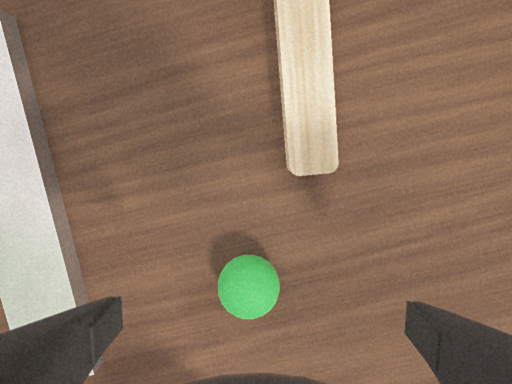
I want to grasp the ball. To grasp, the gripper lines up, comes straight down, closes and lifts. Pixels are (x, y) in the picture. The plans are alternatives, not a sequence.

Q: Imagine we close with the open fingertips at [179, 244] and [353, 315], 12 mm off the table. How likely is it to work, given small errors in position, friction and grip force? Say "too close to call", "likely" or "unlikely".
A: likely

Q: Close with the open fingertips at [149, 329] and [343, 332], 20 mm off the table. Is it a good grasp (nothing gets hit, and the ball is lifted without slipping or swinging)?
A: No.

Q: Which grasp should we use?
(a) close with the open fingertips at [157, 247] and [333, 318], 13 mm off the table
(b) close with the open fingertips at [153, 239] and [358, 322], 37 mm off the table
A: (a)

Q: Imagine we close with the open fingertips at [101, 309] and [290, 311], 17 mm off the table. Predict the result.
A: A finger catches its edge, and pushes it aside.

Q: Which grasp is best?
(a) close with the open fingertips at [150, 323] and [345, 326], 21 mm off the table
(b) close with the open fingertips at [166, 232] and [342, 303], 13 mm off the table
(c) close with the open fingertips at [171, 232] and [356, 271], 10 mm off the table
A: (b)

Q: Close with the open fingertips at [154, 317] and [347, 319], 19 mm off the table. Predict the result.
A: A finger catches its edge, and pushes it aside.
